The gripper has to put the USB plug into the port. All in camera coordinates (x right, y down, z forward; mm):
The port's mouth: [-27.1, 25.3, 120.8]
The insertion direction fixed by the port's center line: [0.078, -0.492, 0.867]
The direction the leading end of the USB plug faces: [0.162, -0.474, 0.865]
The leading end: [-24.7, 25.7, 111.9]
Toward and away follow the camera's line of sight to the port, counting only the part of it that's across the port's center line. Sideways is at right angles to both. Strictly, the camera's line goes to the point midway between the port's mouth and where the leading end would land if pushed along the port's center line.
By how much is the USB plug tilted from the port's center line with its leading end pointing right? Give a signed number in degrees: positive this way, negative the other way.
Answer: 4.8

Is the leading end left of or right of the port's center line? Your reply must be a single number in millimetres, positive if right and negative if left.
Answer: 1

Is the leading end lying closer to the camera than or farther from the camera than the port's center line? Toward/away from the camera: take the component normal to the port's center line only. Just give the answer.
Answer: closer
